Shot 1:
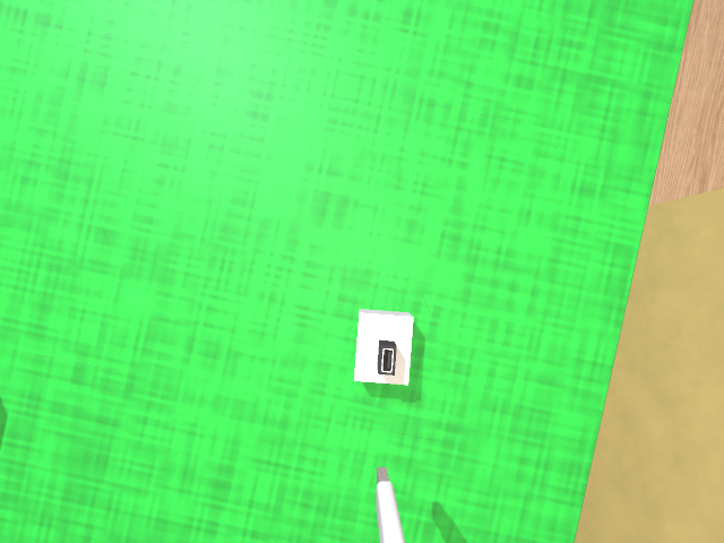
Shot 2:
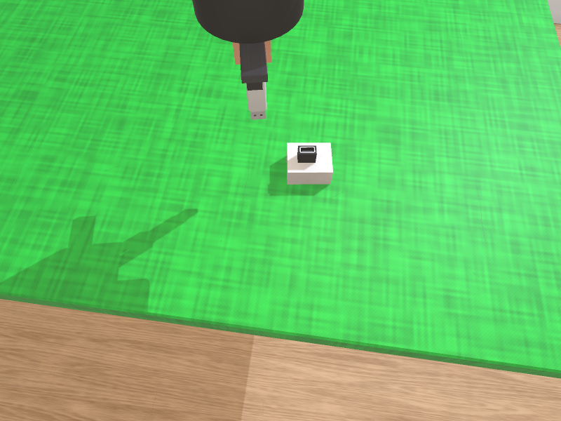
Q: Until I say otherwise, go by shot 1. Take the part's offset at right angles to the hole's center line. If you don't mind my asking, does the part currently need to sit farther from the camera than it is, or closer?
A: closer

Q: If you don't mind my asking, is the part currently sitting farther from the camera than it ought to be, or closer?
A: farther

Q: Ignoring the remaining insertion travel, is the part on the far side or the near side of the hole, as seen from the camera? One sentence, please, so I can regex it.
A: It is on the far side.

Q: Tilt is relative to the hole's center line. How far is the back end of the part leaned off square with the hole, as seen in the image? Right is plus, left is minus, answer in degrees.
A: 2.5°

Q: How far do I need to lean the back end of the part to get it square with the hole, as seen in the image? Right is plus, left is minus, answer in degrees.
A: -2.5°

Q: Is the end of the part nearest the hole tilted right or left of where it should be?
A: left

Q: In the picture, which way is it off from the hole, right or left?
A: left
